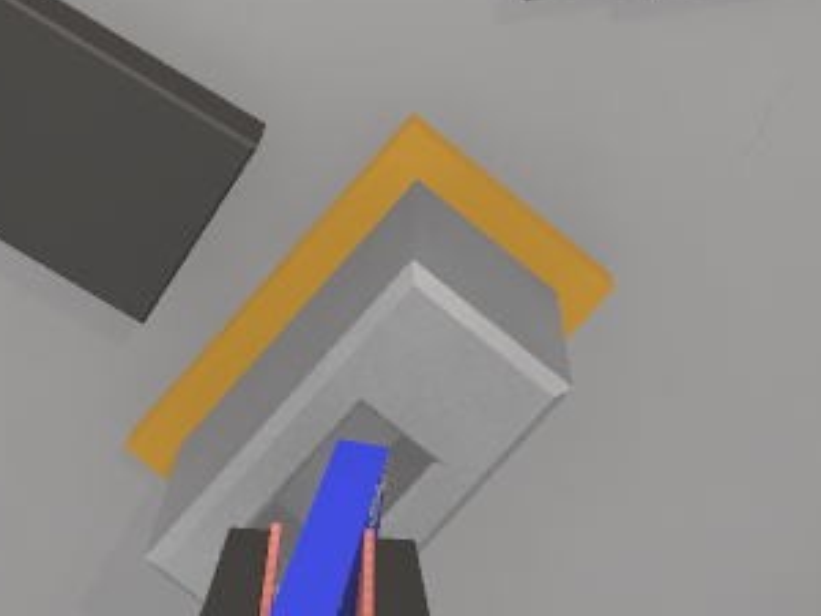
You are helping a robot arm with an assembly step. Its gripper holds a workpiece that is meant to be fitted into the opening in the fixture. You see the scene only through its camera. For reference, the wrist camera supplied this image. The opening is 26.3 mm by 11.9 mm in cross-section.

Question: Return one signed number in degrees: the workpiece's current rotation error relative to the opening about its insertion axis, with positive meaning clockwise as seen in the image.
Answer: -34
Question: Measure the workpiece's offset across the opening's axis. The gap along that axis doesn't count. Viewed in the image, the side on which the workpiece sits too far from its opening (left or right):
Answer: Right
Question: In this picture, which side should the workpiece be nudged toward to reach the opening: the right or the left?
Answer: It should be nudged toward the left.
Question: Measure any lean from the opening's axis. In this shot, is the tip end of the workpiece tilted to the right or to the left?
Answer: It's tilted to the right.
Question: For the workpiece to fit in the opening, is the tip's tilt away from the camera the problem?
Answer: Yes
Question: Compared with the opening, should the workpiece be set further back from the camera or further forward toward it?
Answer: Further back
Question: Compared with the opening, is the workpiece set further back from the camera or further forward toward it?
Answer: Further forward
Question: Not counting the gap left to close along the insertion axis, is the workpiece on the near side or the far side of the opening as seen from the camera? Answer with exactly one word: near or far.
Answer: near
